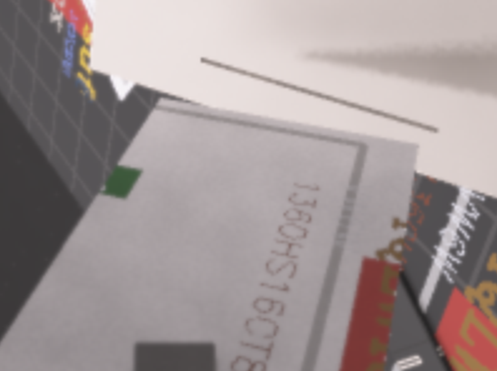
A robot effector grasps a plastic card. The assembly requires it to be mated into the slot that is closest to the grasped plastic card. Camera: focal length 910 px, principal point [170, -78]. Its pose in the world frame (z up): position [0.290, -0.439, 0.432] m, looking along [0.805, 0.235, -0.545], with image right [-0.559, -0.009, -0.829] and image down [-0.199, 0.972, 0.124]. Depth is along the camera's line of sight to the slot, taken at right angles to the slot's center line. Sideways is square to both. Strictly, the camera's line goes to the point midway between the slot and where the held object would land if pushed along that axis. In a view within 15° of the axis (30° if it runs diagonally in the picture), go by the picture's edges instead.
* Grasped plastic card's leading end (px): [284, 121]
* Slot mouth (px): [314, 93]
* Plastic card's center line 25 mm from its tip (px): [254, 194]
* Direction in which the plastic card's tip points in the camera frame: [0.33, -0.34, 0.88]
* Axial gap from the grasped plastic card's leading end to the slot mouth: 16.9 mm

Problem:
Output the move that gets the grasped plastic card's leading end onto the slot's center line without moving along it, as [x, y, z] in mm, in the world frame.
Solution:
[-1.7, 2.1, -1.4]

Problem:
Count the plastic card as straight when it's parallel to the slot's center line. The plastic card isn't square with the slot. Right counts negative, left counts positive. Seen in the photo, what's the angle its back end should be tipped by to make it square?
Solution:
3.8°

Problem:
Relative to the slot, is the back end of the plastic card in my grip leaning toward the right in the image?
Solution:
Yes

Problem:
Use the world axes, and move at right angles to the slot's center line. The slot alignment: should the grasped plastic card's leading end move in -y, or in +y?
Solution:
+y

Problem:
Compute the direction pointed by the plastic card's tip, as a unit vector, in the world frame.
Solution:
[0.59, -0.13, -0.79]

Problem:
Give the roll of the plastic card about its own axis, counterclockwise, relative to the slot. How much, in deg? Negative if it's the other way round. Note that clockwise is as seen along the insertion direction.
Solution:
6.3

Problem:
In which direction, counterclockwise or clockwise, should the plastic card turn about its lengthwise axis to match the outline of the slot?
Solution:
Clockwise

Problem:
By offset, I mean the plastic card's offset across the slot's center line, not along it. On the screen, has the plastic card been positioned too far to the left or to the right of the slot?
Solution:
It has been positioned too far to the left.

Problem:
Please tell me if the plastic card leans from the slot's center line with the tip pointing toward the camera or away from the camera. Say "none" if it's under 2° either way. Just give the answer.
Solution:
none

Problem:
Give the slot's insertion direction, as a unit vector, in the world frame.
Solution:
[0.55, -0.09, -0.83]
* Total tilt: 3.9°
